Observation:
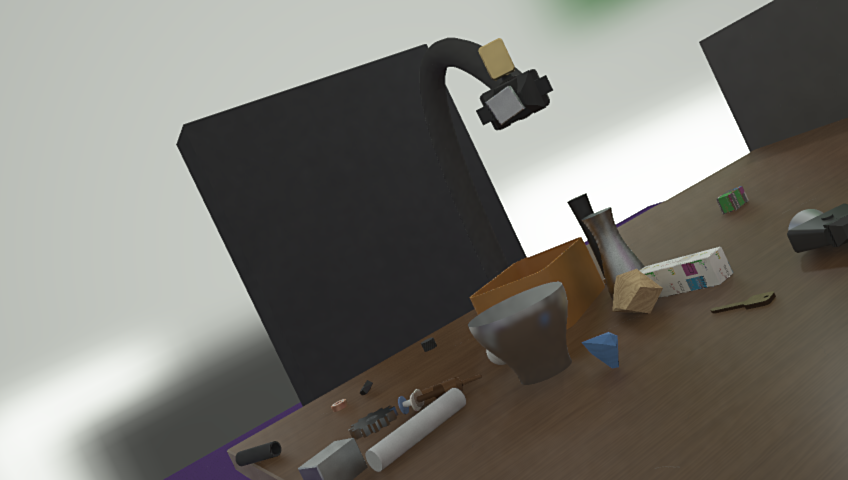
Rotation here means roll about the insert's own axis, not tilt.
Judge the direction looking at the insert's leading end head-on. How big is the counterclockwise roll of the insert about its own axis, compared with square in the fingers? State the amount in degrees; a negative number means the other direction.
8.9

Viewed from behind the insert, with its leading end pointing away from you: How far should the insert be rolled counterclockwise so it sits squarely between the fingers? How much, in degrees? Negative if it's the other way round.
8.9
